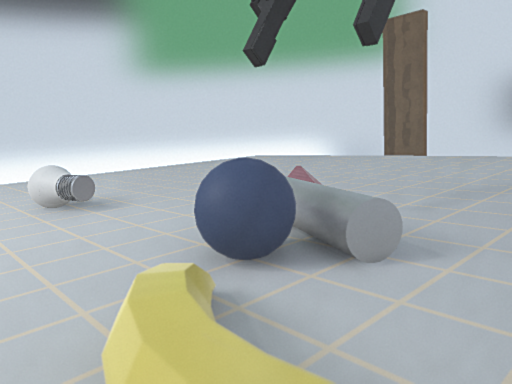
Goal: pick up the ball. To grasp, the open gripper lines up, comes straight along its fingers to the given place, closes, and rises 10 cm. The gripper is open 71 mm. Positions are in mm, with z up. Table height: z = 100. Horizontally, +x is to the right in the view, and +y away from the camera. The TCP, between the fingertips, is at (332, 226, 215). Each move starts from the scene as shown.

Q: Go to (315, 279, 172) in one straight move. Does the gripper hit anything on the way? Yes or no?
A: No

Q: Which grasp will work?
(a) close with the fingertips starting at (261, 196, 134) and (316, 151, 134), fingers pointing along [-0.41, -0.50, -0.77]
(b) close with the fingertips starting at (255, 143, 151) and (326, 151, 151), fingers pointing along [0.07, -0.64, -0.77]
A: (a)

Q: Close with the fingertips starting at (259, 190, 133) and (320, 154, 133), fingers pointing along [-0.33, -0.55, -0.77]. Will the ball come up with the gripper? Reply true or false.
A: true

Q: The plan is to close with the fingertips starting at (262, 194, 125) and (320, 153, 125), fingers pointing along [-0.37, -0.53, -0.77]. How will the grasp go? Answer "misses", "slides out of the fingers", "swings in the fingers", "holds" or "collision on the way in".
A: holds

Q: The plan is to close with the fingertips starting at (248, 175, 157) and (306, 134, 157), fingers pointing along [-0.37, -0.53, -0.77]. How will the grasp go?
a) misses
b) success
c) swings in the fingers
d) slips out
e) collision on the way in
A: a

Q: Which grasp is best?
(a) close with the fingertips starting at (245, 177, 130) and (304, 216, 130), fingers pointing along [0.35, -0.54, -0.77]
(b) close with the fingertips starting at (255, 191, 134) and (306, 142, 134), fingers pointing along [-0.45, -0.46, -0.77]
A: (b)
